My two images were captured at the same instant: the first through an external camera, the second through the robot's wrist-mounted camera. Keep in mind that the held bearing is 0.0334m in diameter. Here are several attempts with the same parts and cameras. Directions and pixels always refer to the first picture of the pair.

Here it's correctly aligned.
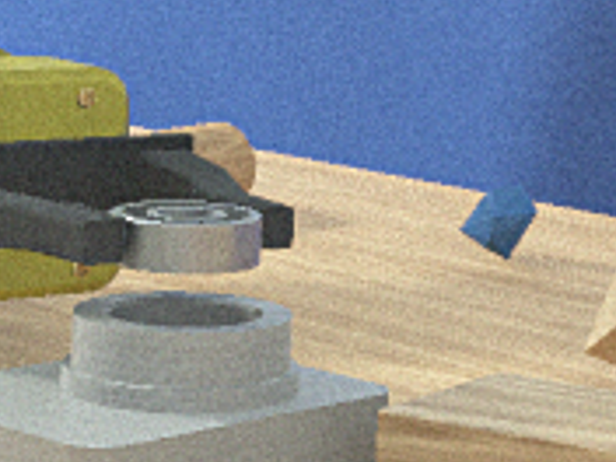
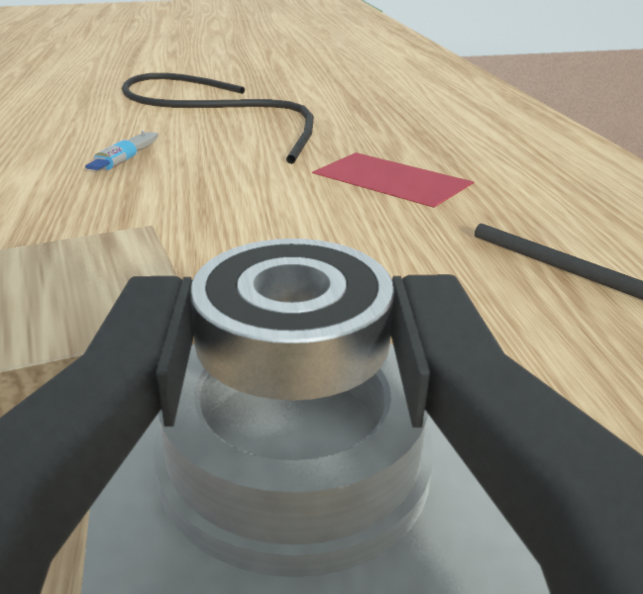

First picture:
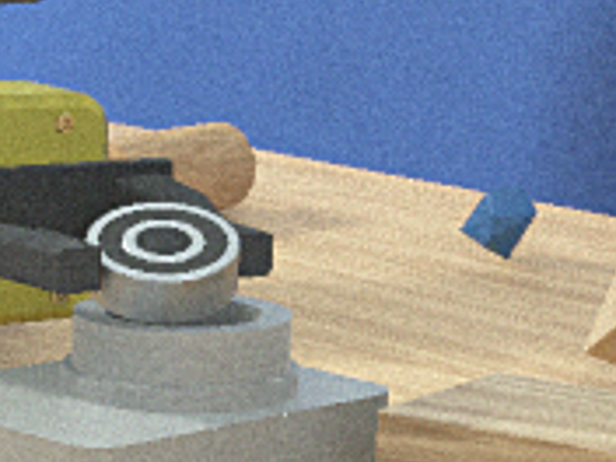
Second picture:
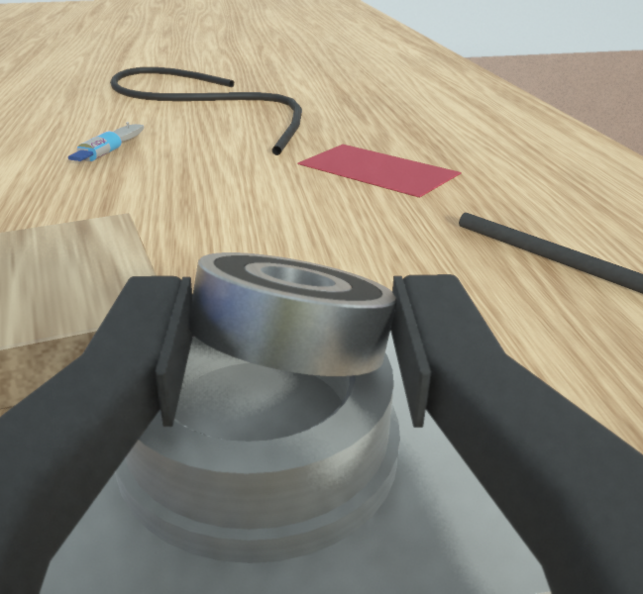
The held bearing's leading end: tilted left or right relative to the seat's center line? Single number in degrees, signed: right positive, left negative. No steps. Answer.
0
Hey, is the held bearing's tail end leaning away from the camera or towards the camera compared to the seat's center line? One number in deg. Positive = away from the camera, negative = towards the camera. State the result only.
-21
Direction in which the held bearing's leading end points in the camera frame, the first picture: [-0.10, 0.87, 0.48]

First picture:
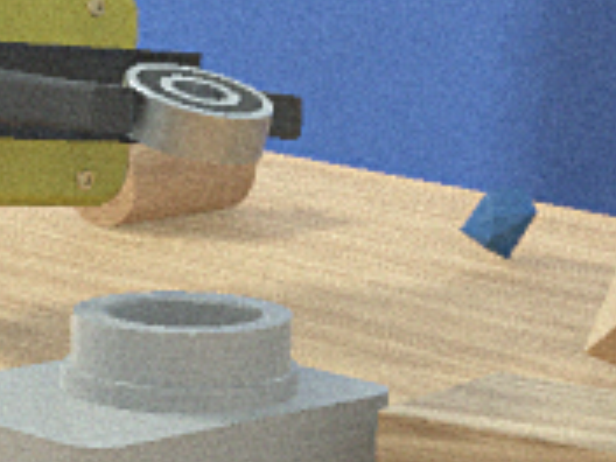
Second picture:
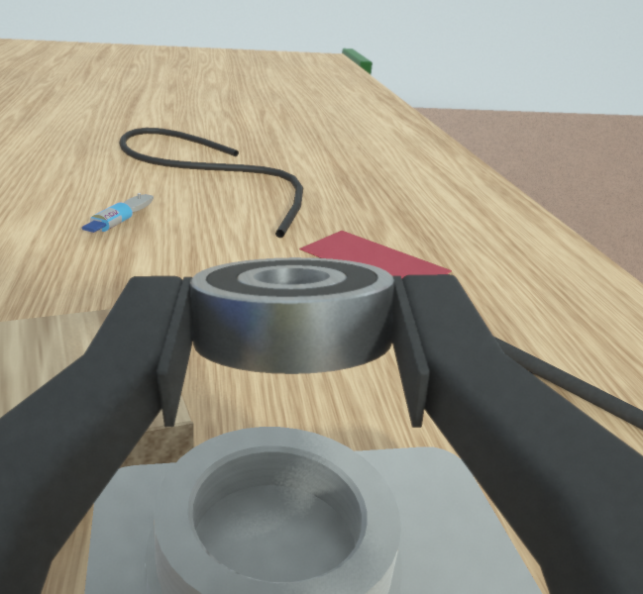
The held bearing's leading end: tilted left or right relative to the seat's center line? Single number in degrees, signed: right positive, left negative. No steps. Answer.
-11
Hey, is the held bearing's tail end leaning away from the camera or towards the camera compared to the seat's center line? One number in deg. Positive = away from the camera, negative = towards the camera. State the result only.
-10
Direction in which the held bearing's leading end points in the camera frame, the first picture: [-0.27, 0.93, 0.27]

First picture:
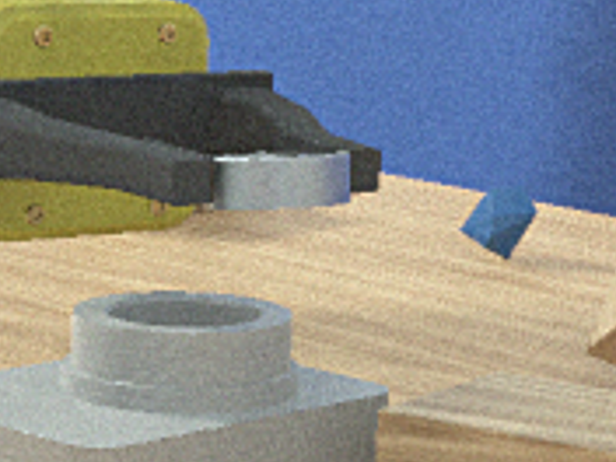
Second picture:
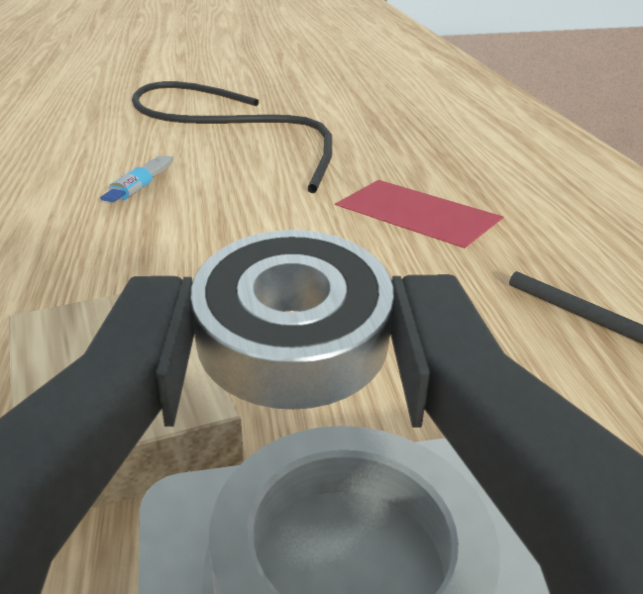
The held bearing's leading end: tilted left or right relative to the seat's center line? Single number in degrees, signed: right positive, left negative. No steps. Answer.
4
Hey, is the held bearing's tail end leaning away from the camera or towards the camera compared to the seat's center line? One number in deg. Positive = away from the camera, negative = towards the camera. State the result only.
6
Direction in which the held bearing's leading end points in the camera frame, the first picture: [0.03, 1.00, 0.04]

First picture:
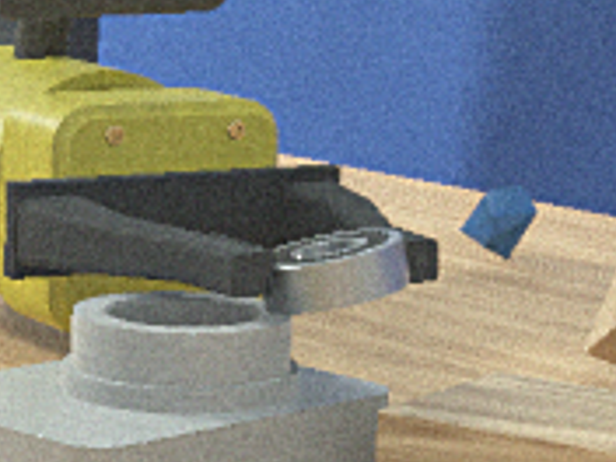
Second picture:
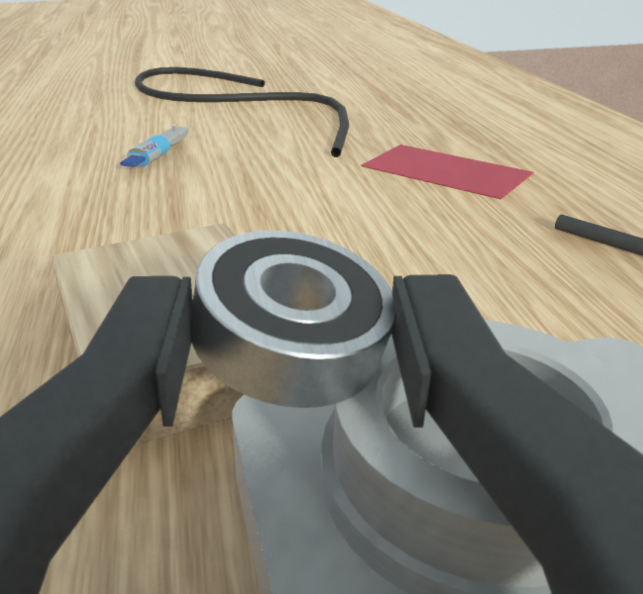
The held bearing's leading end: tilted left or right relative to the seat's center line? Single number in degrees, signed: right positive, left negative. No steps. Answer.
13
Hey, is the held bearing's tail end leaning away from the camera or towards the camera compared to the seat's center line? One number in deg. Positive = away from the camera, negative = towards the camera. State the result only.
-1
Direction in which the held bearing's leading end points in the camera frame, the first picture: [0.17, 0.97, 0.17]
